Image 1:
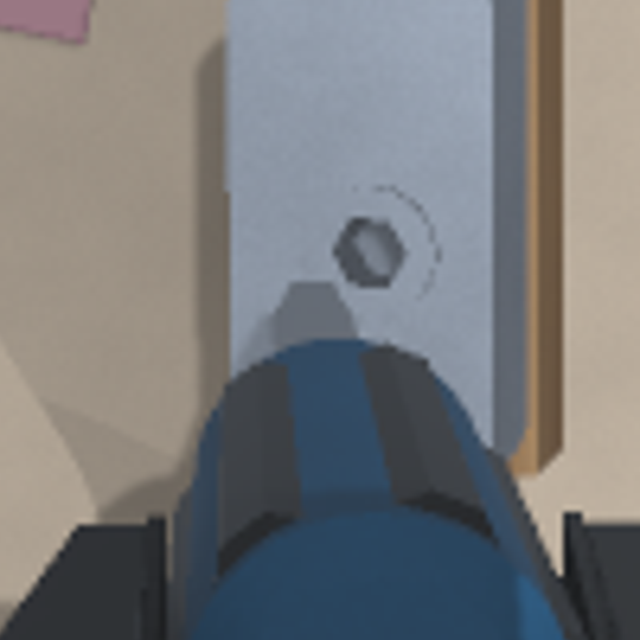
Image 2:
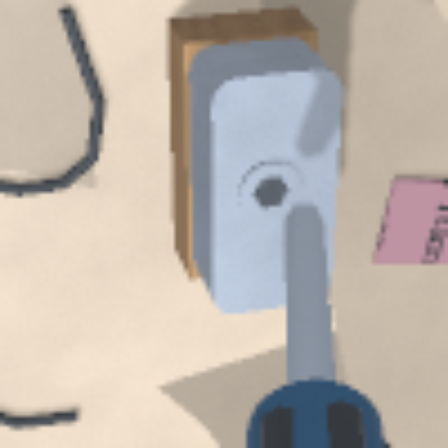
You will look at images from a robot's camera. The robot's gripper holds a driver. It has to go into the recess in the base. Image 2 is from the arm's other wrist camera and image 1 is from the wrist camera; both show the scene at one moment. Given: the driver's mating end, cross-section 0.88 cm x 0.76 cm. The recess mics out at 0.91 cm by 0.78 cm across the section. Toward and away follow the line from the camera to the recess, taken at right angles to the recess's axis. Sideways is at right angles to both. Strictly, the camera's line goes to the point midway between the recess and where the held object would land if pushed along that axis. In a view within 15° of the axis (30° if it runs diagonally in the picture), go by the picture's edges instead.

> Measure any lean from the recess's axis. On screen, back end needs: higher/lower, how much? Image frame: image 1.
Higher, 9°
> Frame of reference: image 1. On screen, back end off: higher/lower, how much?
Lower, 9°
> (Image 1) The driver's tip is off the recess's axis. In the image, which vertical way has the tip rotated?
Up
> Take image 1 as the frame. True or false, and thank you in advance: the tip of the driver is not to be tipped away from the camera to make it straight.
True
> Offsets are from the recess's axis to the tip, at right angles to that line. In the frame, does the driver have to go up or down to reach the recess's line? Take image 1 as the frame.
It has to go up in the frame.
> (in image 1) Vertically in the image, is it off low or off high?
Low
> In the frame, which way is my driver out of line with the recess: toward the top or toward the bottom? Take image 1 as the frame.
bottom
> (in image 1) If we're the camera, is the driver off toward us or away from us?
away from us
